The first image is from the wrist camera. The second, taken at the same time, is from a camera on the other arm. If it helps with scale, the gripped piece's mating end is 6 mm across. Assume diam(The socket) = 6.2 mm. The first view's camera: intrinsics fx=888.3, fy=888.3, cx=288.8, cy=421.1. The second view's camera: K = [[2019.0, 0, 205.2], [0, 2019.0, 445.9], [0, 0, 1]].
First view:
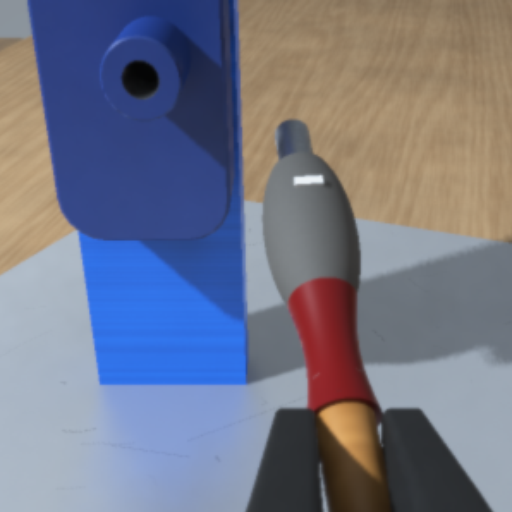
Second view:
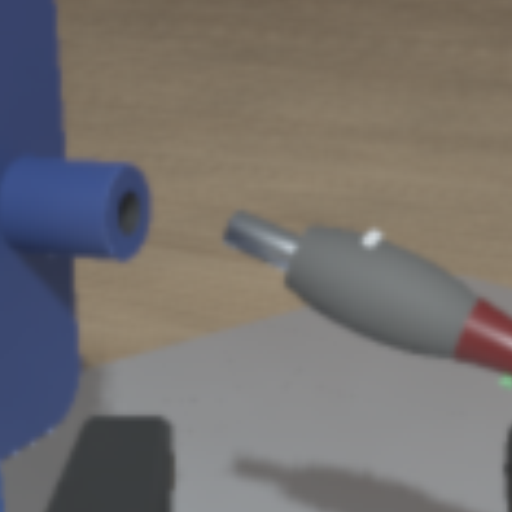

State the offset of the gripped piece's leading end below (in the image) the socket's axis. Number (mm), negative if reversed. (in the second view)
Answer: 0.7
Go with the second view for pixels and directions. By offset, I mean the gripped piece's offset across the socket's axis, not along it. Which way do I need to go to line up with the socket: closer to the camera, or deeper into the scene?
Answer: Closer to the camera.
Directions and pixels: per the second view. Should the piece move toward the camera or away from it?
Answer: toward
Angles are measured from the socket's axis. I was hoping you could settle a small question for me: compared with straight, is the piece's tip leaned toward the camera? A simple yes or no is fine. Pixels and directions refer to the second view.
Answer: Yes
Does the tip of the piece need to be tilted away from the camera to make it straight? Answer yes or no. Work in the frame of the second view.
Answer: yes
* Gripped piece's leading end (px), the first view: [291, 132]
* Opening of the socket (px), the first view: [140, 80]
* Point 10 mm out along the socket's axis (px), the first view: [131, 95]
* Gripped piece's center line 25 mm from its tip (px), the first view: [310, 234]
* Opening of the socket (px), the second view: [129, 212]
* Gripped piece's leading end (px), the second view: [231, 226]
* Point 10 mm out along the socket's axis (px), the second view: [191, 217]
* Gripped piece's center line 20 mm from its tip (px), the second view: [349, 277]
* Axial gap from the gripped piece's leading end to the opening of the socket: 3.0 mm
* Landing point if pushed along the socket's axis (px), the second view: [213, 224]
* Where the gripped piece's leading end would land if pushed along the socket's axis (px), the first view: [291, 127]
